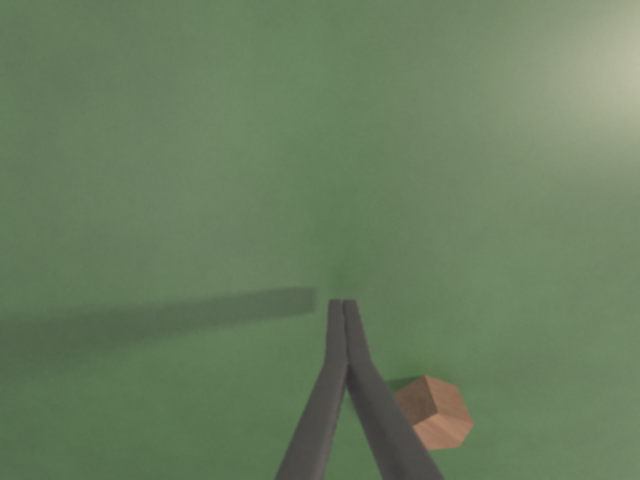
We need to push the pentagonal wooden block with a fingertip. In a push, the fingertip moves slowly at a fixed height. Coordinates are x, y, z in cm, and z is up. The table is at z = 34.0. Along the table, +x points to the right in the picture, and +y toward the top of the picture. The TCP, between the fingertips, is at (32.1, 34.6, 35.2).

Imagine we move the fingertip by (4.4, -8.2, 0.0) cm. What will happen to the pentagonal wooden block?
It slides, and turns counterclockwise by about 50° (seen from above).

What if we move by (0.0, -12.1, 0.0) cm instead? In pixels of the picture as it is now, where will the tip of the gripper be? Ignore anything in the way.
(335, 464)
